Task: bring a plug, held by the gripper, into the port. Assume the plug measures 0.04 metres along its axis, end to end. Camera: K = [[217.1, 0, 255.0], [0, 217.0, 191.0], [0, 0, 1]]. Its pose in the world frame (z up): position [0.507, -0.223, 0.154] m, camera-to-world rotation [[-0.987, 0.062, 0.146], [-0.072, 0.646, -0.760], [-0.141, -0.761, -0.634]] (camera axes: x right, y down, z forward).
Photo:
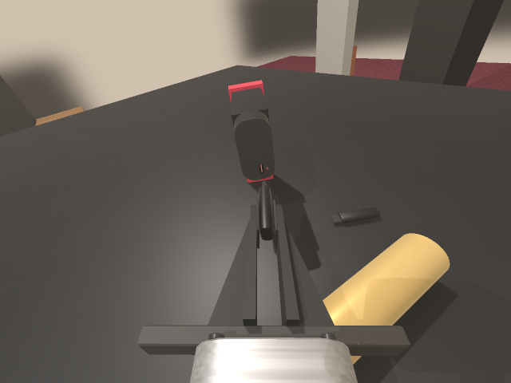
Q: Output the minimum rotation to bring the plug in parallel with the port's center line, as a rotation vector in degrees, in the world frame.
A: [0, 0, 5]

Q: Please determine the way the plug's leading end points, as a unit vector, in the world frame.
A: [0.06, -1.00, 0.00]

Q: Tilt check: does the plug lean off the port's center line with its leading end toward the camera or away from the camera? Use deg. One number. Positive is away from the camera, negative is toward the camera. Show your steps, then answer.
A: Leading end at [265, 185]
30 mm back along its center line: [266, 220]
If it were straight, that would be at [271, 219]
The difference has a component of 0.1 px away from the camera
At about 1.27 px/mm, that's 0.1 / 1.27 = 0.1 mm
Its rear end leans asin(0.1 / 30) = 0° that way
Answer: 0

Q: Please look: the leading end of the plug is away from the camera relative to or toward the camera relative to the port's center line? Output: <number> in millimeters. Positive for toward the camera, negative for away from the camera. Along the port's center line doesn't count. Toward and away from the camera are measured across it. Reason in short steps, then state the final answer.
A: Leading end at [265, 185], port at [261, 168]
Gap along the axis ≈ 25.2 mm
Pushed straight in, it lands at [261, 164]
Its miss has a component of 4.0 px toward the camera
Scale that way ≈ 1.13 px/mm
Offset = 4.0 / 1.13 = 3.5 mm
Answer: +3.5

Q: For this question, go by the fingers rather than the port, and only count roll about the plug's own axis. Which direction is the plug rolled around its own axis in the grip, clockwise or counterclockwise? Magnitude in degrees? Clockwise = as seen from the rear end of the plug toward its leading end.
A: counterclockwise, 9°

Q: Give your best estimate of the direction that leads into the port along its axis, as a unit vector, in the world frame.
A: [0.15, -0.99, 0.00]

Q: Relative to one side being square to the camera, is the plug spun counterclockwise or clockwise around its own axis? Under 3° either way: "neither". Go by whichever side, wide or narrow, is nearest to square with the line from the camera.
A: counterclockwise

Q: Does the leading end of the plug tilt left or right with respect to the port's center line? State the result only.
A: right

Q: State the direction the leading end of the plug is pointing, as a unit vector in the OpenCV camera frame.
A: [0.01, -0.64, 0.76]

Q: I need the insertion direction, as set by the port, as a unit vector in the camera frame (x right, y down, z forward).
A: [-0.08, -0.63, 0.77]
